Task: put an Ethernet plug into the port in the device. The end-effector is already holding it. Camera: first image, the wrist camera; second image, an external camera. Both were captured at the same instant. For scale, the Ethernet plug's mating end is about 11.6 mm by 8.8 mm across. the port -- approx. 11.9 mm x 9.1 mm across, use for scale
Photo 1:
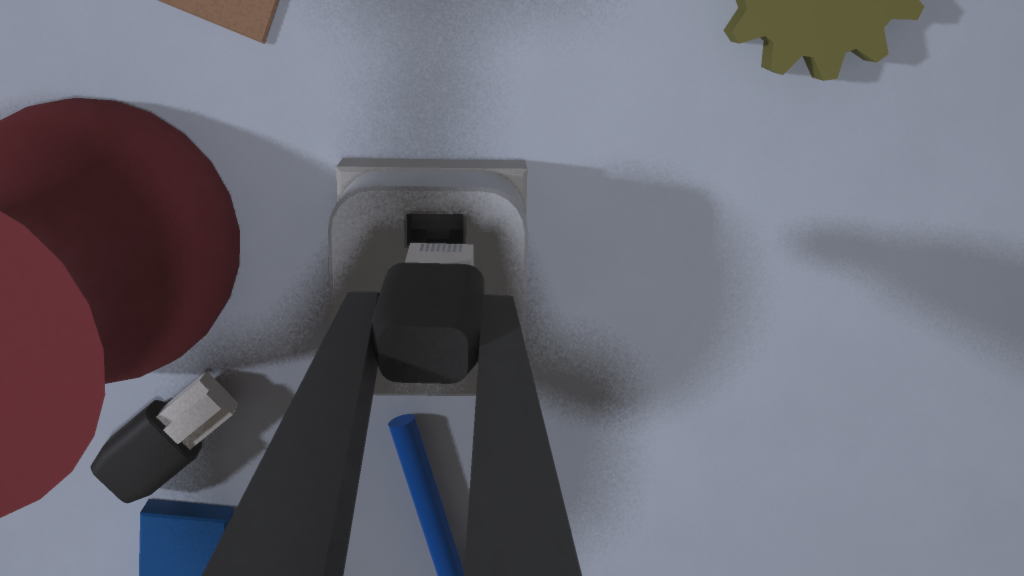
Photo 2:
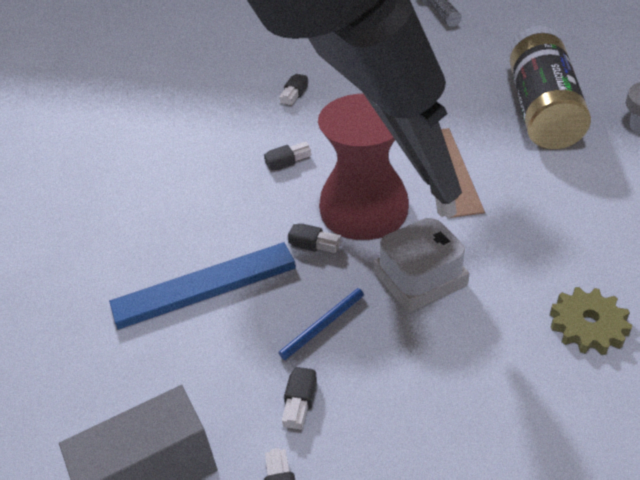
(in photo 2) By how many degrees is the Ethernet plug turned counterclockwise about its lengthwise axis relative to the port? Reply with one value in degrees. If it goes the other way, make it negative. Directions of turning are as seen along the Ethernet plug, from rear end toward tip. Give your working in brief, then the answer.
Across its tip, its midline runs from (441, 214) to (452, 208)
Matched to the port, that would run from (441, 214) to (452, 208)
So it's rolled about 0°
Answer: 0
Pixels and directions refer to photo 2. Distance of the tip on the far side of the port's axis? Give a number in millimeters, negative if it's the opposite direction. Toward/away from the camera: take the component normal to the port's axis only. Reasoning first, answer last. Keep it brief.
Photo 2: tip at (446, 211), port at (441, 238)
Photo 1: tip at (442, 259), port at (435, 229)
Let g be the gap along the axis, d the offset away from photo 2's camera, and s the offset to the right in photo 2
s ≈ 1.8 mm
In photo 2 it looks 17.0 mm out along the axis: 0.71 g + 0.71 d = 17.0
In photo 1 it looks 2.2 mm across the axis (right is positive): -0.87 d + 0.49 s = 2.2
Solving: g = 25.5 mm, d = -1.5 mm
Answer: -1.5
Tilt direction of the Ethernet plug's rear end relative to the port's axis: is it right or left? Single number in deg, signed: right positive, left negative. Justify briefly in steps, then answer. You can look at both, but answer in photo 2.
Tip at (446, 211)
10 mm back along its center line: (445, 200)
If it were straight, that would be at (447, 199)
The difference has a component of 2.4 px left
At about 1.64 px/mm, that's 2.4 / 1.64 = 1.5 mm
Its rear end leans asin(1.5 / 10) = 9° that way, so its tip points right
Answer: -9
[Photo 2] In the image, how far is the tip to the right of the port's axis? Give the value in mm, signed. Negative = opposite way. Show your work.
Tip at (446, 211), port at (441, 238)
Gap along the axis ≈ 25.5 mm
Pushed straight in, it lands at (444, 240)
Its miss has a component of 2.7 px right
Scale that way ≈ 1.55 px/mm
Offset = 2.7 / 1.55 = 1.7 mm
Answer: 1.7
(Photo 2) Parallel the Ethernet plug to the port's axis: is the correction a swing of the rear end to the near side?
no
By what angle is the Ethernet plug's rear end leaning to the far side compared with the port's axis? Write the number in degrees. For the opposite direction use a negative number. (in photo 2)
-3
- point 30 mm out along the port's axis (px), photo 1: (428, 268)
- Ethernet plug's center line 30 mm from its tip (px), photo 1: (427, 335)
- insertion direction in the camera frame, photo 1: [-0.03, -0.29, 0.96]
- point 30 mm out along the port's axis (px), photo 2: (444, 204)
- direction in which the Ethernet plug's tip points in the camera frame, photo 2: [0.22, 0.67, 0.71]
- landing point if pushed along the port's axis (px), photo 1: (446, 227)
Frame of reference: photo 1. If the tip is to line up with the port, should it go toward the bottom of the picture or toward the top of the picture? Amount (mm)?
down, 0.4 mm
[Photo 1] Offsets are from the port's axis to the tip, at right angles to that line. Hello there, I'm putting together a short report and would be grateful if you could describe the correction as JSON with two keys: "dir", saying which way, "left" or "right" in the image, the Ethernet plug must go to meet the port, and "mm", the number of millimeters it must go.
{"dir": "left", "mm": 2.3}
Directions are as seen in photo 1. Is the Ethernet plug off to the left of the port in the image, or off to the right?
It's off to the right.
